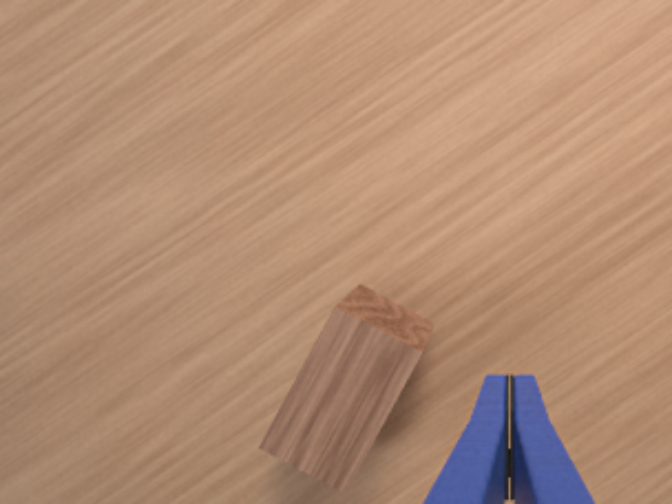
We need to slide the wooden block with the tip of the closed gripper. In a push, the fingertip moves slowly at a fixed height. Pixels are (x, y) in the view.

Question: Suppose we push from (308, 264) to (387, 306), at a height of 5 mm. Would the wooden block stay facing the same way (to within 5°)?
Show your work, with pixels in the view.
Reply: In the view, it goes mostly right.
The center of mass is at (353, 381). Projected to the push's height, it's at (361, 368).
The push's line passes above the center of mass.
Pushing right, above the center of mass, turns it clockwise.
Answer: No
